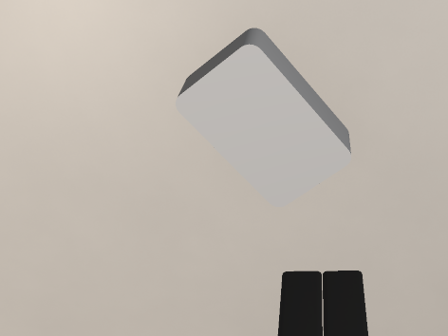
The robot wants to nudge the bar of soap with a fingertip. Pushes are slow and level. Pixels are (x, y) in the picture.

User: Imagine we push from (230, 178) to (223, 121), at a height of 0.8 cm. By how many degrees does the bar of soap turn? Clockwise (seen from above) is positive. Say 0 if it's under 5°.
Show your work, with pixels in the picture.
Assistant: In the picture, it goes mostly up.
The center of mass is at (267, 120).
The push's line passes left of the center of mass.
Pushing up, left of the center of mass, turns it clockwise.
Answer: 15
